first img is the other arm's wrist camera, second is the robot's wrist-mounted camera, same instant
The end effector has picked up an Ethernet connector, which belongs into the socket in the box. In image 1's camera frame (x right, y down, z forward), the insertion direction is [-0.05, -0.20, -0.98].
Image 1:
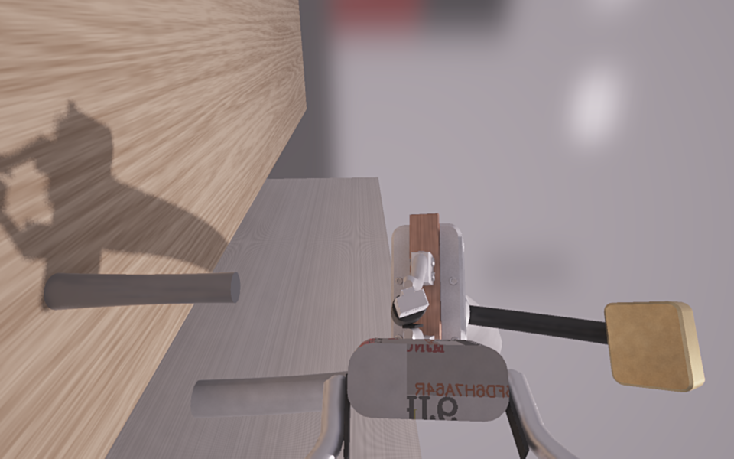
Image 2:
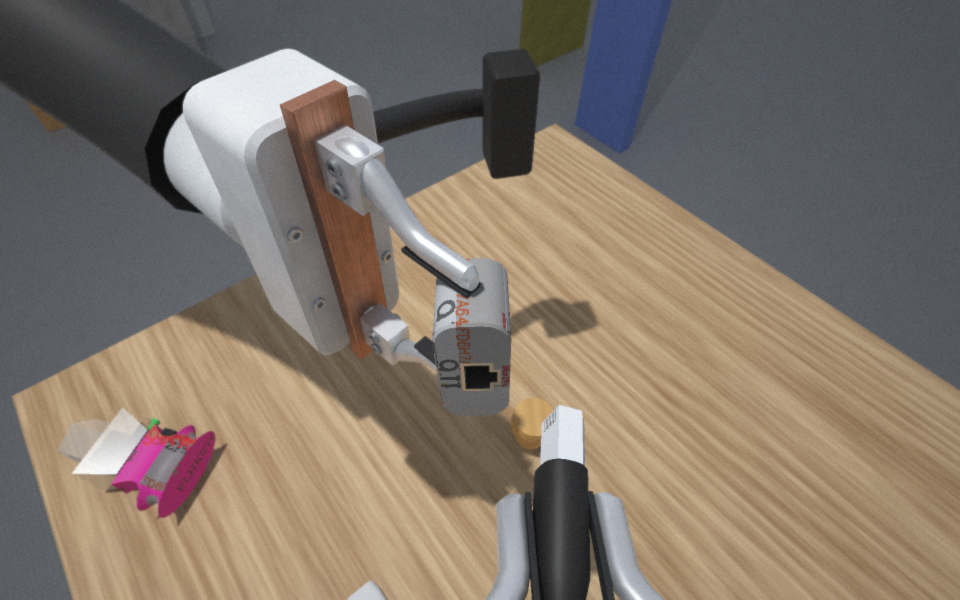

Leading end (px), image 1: (412, 301)
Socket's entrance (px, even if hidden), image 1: (418, 366)
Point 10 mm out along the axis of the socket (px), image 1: (416, 362)
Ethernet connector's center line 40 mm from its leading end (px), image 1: (405, 312)
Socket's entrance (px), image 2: (477, 377)
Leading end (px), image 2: (561, 416)
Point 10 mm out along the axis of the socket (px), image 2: (477, 408)
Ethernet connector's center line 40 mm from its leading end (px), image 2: (559, 578)
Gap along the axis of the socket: 12 mm
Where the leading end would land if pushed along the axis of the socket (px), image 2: (556, 378)
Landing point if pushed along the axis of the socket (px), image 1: (414, 300)

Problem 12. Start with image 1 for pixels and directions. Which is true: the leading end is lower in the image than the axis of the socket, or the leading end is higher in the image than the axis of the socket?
Higher

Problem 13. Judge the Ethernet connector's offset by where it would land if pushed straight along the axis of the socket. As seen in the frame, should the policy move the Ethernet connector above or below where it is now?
Below

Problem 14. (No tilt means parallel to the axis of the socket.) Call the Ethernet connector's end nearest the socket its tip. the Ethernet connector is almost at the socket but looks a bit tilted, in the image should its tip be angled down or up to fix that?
its tip should be angled down.

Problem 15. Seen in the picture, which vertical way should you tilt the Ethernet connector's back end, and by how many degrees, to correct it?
Up, 6.7°

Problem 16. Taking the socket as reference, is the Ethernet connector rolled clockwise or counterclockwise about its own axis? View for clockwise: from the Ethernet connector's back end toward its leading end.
Clockwise
